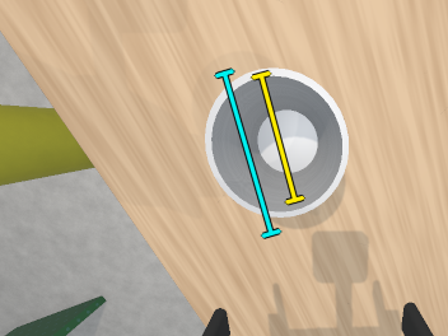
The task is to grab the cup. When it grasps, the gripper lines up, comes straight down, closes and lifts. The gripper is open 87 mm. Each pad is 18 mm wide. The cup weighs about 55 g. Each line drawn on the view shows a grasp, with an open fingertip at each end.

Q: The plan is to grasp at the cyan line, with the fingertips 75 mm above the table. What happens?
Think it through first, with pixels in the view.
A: Open fingertips: [224, 73] and [271, 233]
Way in: clear.
Between the pads: nothing. They close 2 mm short of it.
Answer: The fingers miss it, and close on air.
